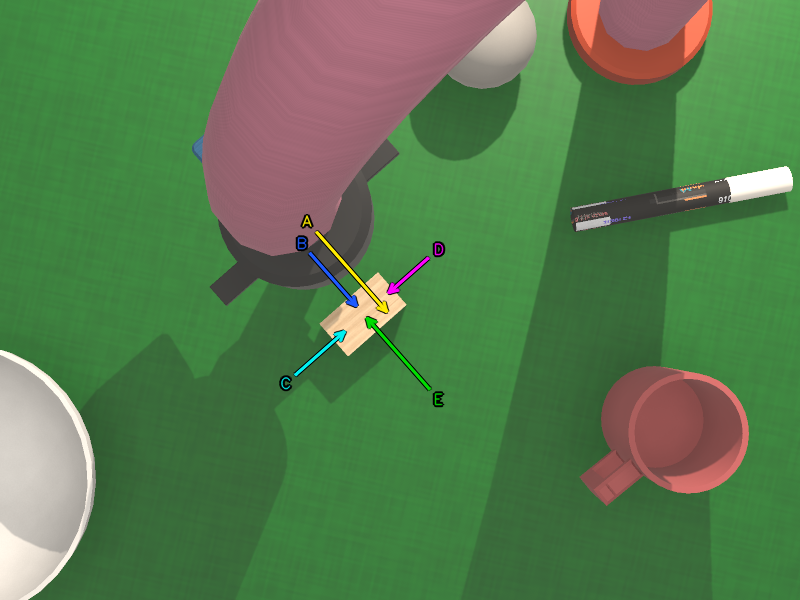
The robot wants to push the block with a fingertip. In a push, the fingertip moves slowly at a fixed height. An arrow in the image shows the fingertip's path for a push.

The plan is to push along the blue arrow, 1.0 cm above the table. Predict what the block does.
It slides along with almost no turn.
